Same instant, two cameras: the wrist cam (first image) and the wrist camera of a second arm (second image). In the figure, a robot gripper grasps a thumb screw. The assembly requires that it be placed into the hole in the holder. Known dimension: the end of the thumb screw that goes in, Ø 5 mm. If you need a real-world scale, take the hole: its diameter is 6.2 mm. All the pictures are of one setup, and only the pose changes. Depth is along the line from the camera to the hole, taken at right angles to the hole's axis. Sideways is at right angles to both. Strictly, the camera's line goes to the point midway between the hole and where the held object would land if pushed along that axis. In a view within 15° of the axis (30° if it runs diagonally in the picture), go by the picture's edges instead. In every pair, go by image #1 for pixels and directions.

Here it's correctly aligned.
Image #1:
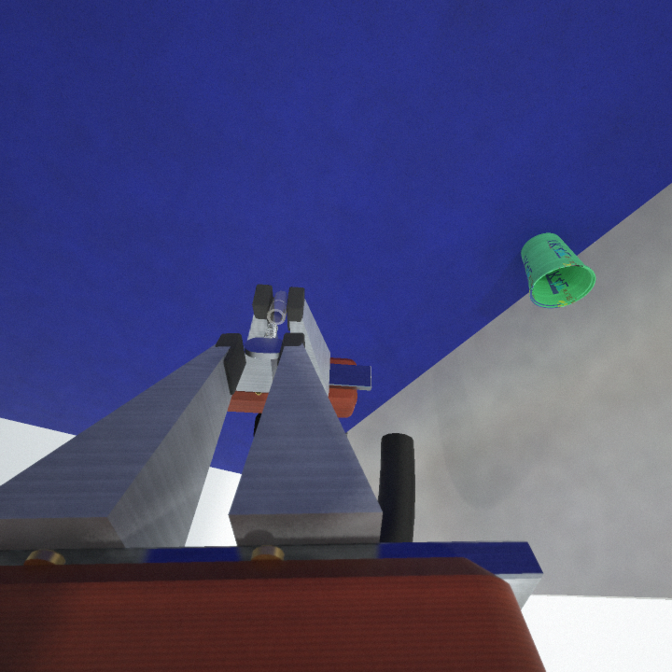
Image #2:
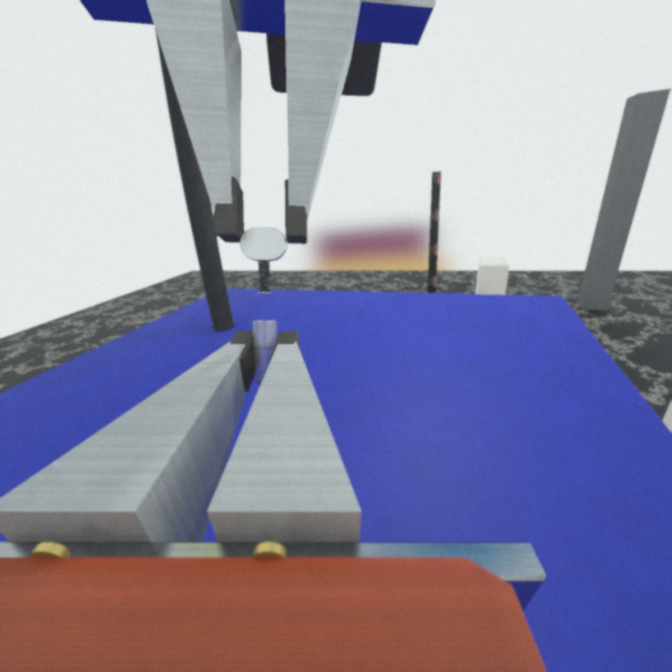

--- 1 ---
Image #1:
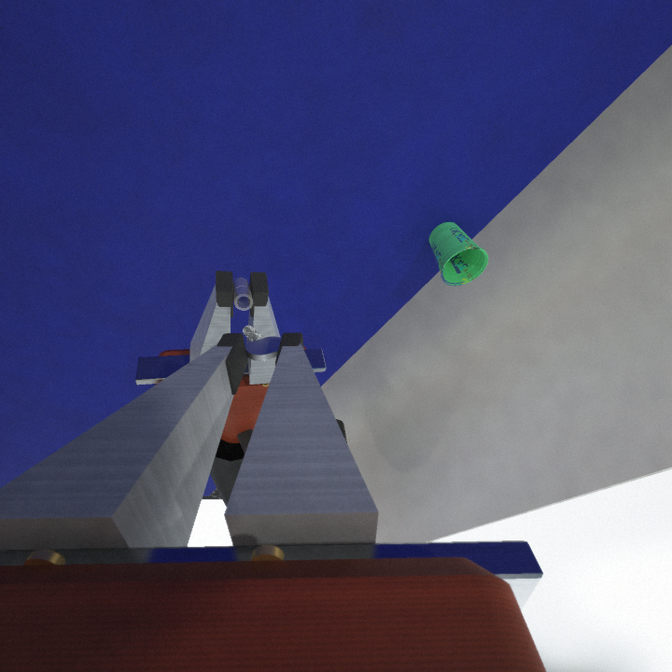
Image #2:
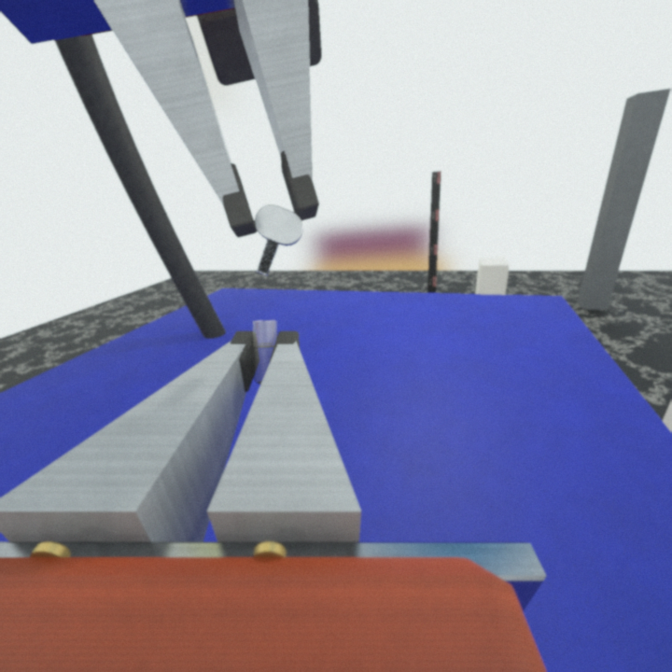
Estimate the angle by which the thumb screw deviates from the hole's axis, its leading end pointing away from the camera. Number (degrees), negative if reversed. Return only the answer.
-2
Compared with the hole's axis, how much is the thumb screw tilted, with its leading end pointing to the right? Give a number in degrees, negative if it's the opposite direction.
-21

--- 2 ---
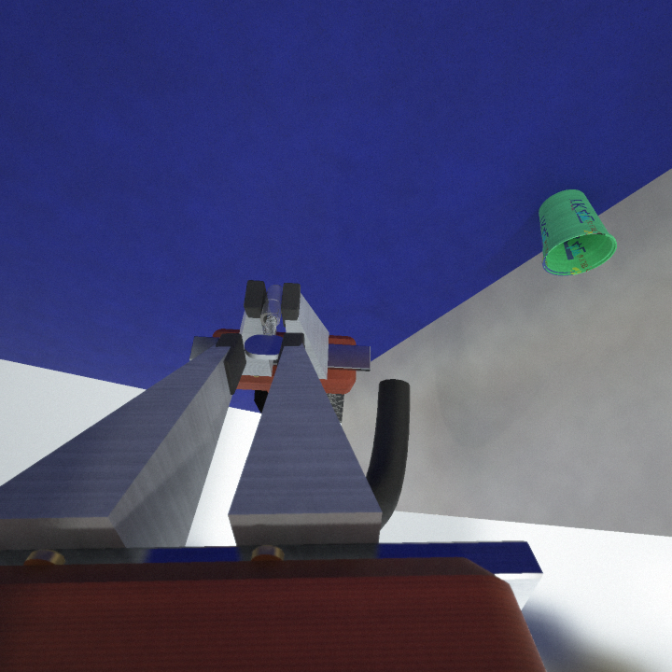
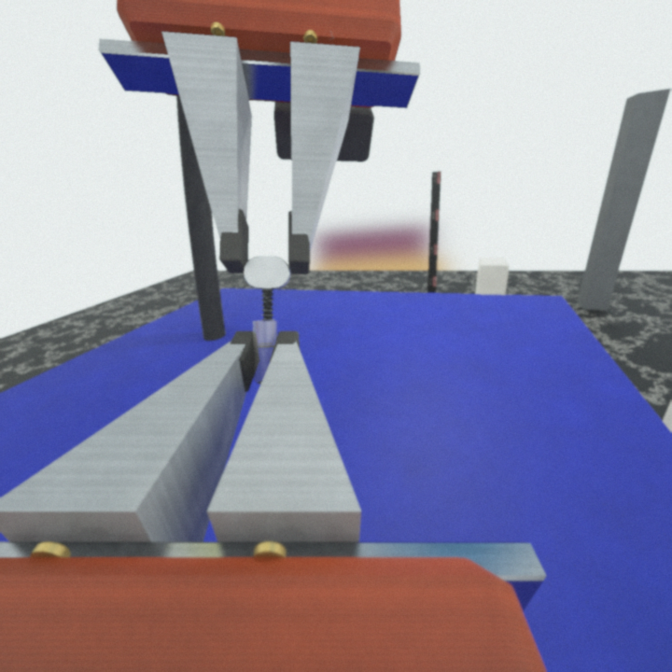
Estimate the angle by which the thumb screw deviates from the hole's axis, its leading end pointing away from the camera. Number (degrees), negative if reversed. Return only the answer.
1
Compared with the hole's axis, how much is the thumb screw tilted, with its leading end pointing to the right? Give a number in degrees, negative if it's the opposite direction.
0
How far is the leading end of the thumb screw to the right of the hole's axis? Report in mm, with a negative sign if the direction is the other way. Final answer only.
0.9

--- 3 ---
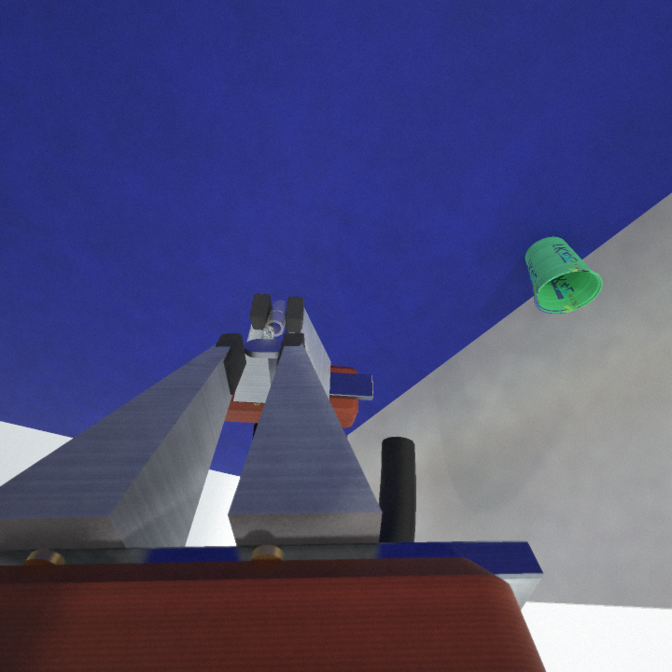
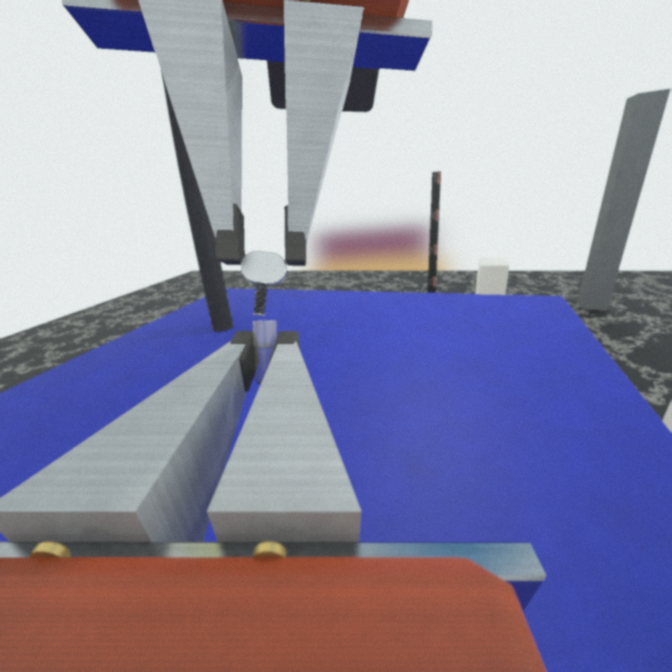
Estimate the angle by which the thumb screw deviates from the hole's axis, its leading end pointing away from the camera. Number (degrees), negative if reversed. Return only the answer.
7
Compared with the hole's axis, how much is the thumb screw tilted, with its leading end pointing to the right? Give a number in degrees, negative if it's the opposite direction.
-4
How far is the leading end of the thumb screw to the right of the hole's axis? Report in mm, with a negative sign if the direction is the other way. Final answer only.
-2.2

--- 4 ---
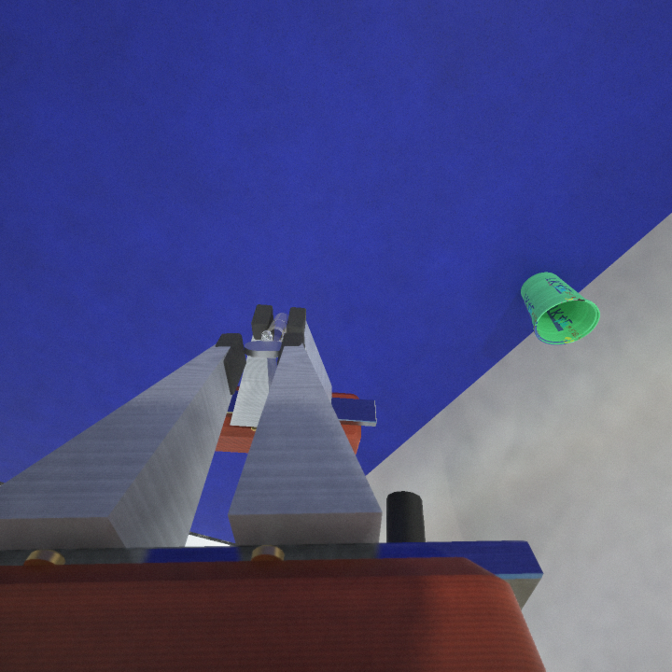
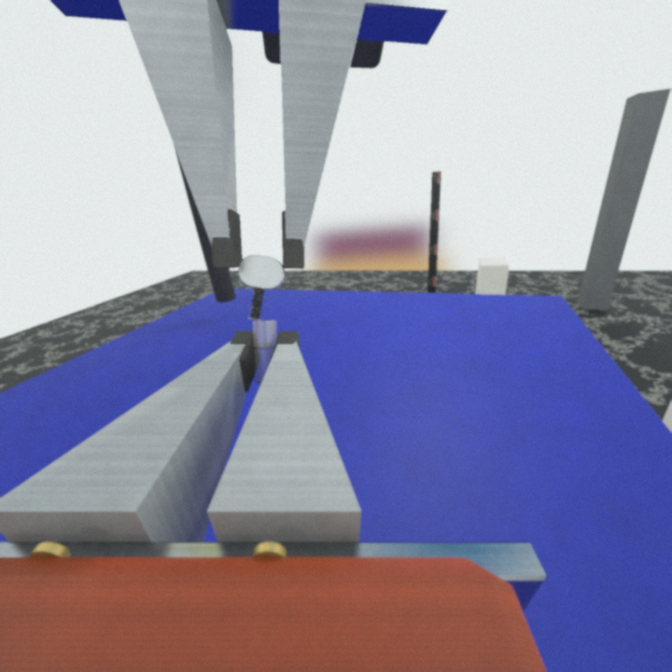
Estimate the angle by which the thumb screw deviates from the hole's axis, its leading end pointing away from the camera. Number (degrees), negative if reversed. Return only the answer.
6
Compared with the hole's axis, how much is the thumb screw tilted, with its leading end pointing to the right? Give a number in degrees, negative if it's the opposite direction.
-8
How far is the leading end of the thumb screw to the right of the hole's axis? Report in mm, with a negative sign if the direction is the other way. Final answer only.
-3.5

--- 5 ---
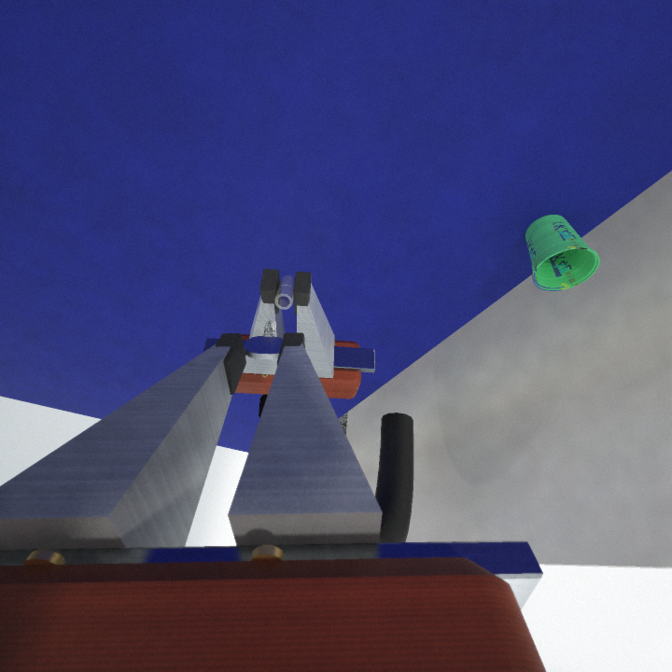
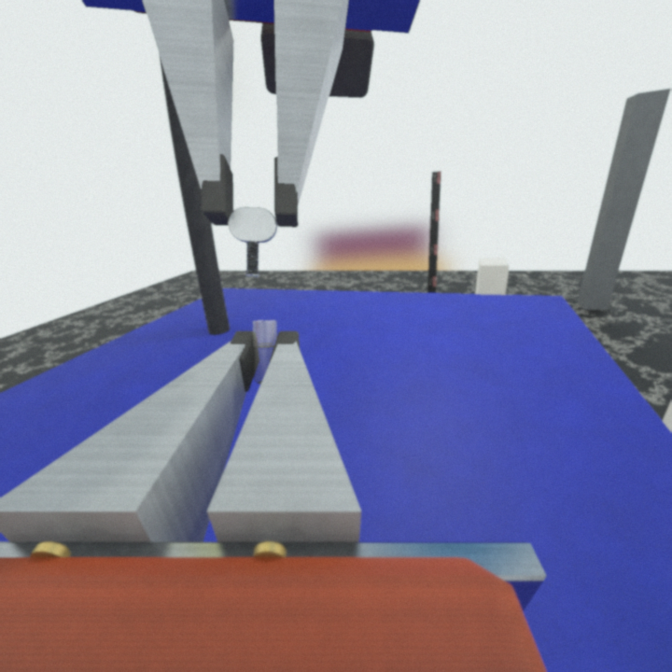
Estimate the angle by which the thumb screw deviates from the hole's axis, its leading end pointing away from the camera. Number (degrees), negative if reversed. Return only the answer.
-1
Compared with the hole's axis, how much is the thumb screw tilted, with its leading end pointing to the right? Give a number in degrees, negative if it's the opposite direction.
-2
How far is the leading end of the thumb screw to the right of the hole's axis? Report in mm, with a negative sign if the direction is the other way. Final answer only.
-2.8
